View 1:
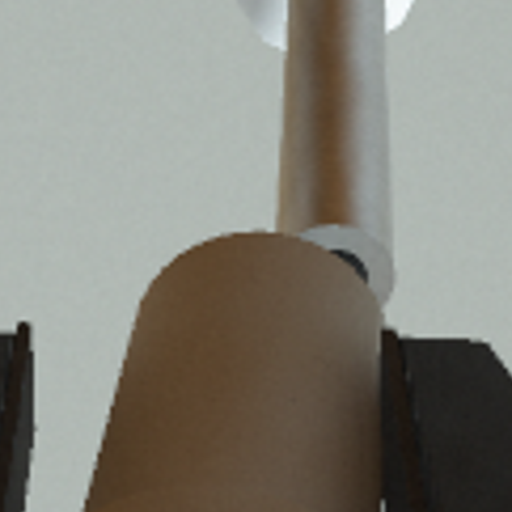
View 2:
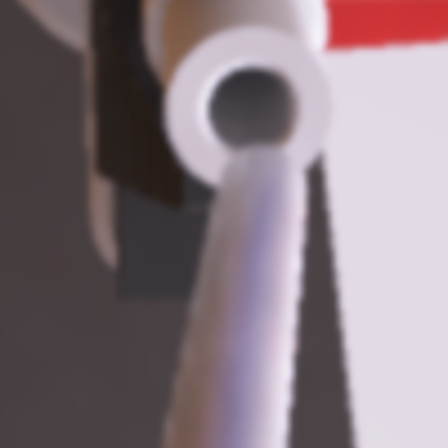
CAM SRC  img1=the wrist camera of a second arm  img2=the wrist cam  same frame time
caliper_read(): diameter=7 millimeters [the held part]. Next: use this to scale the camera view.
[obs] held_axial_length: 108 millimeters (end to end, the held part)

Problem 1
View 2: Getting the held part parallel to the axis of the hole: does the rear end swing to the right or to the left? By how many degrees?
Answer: 5° right
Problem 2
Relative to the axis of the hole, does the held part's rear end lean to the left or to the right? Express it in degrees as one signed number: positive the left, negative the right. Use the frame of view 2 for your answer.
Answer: 5
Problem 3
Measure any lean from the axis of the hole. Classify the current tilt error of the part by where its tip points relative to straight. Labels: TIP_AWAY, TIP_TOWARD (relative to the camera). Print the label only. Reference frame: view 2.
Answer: TIP_AWAY
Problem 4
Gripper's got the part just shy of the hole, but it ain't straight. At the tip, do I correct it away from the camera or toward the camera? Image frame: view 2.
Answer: Toward
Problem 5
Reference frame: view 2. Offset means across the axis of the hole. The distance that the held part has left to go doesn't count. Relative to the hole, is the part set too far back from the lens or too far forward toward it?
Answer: Too far back from the lens, 4 mm.
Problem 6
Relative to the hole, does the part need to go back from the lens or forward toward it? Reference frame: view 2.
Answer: Forward toward the lens, 4 mm.
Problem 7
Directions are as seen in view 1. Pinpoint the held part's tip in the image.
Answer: [334, 277]
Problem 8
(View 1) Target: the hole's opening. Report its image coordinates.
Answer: [260, 348]
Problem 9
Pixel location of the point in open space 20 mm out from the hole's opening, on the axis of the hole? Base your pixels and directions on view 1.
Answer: [285, 193]
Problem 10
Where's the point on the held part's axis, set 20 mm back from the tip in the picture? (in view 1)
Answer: [335, 113]
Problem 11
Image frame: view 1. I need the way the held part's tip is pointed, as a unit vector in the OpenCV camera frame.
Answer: [-0.06, 0.58, -0.81]
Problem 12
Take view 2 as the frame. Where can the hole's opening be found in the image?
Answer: [249, 111]
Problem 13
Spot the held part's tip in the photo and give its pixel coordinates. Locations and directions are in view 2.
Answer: [261, 188]
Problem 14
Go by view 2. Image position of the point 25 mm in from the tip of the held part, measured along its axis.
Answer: [247, 286]
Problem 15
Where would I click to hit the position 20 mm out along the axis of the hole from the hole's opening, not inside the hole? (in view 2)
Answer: [263, 186]
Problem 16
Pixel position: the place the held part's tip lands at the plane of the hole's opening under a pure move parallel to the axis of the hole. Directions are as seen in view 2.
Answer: [255, 152]
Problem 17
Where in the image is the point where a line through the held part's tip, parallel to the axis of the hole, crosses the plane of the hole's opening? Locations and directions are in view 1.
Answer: [325, 359]
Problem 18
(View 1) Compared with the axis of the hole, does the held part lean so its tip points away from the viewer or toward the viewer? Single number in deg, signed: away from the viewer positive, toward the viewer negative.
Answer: 5
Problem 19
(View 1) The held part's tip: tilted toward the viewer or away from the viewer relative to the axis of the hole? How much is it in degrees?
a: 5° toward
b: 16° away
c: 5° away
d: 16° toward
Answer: c
